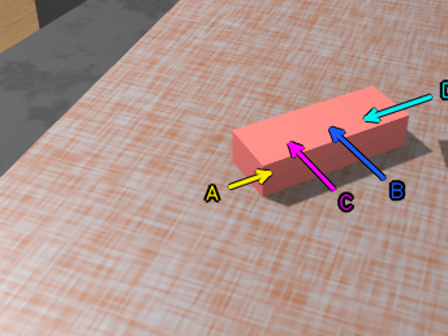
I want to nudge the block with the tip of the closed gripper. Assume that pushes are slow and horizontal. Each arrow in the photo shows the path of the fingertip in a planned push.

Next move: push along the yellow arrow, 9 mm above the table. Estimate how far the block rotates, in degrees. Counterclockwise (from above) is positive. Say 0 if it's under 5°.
0
